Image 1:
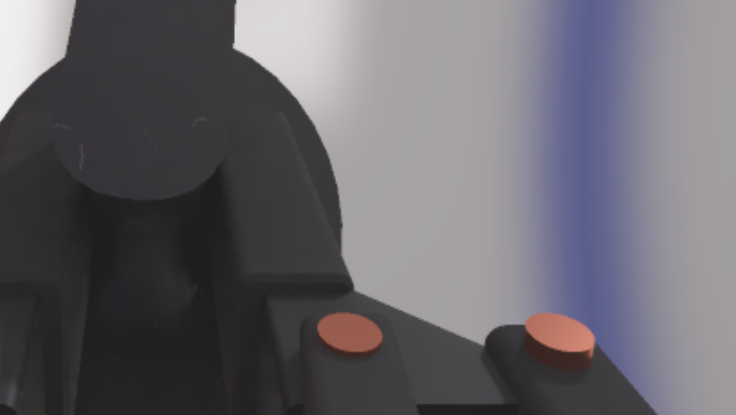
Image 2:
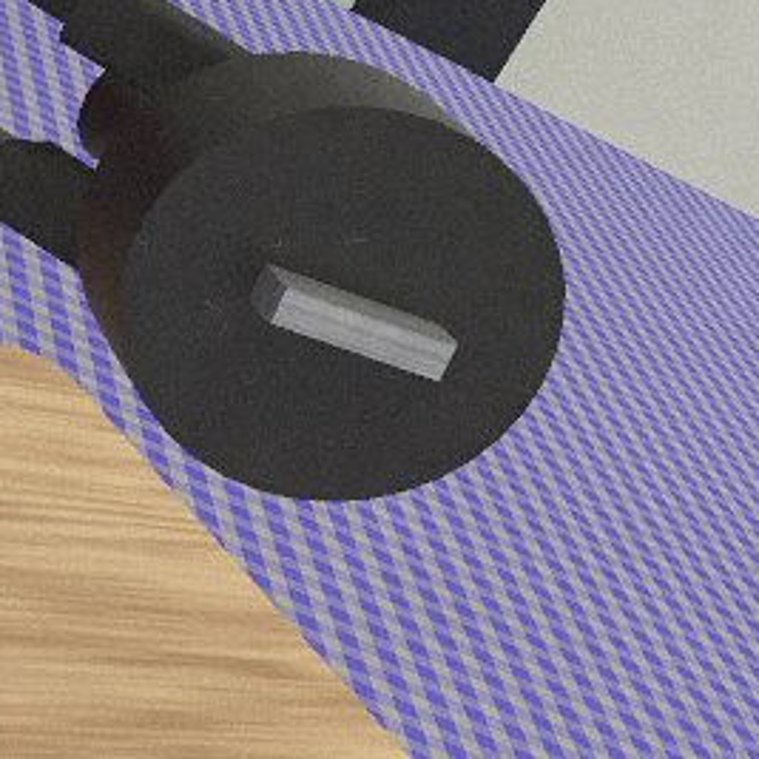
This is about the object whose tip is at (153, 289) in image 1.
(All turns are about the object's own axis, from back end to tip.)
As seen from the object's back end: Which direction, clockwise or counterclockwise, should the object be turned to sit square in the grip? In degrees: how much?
counterclockwise, 6°
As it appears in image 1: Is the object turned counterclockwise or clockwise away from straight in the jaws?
clockwise
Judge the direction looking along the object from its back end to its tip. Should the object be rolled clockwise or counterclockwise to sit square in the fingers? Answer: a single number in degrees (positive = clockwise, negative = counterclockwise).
-6
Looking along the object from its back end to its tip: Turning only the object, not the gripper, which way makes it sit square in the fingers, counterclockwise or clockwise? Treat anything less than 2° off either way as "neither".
counterclockwise
